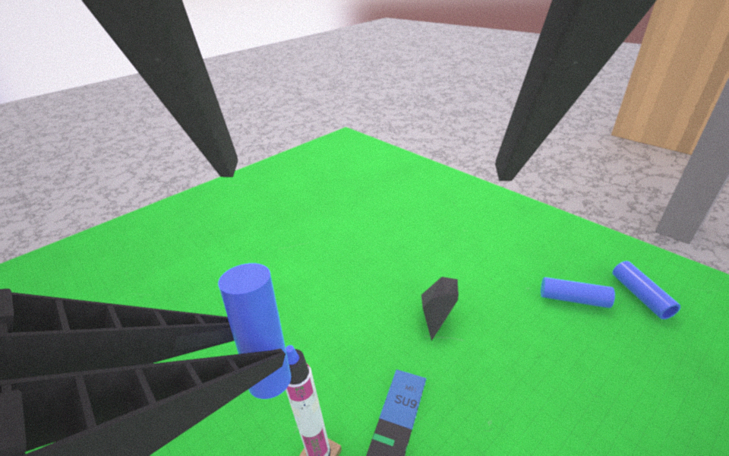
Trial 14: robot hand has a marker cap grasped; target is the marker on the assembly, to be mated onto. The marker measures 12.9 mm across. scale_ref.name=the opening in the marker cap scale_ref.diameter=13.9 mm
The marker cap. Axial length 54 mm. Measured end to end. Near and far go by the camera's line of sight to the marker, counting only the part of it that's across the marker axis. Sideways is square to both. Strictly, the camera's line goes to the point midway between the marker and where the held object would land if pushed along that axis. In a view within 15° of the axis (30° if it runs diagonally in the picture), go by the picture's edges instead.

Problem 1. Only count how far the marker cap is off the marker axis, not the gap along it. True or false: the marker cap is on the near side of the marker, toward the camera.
True
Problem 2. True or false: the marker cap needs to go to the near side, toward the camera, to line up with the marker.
False
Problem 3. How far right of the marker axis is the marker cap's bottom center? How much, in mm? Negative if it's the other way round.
-12.2
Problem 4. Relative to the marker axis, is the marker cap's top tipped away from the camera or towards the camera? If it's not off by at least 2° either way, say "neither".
Away
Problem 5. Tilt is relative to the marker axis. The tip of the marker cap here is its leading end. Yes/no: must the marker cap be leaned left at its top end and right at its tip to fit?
yes
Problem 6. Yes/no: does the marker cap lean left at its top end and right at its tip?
no
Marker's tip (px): (289, 348)
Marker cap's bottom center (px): (269, 380)
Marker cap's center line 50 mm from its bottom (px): (246, 287)
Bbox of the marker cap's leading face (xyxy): [248, 364, 291, 399]
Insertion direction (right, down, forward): [0.06, 0.80, 0.59]
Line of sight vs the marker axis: 39°
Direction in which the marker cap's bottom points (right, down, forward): [0.04, 0.87, 0.50]
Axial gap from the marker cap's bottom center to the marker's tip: 6.9 mm
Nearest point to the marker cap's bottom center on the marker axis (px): (286, 339)
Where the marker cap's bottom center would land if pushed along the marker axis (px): (273, 389)
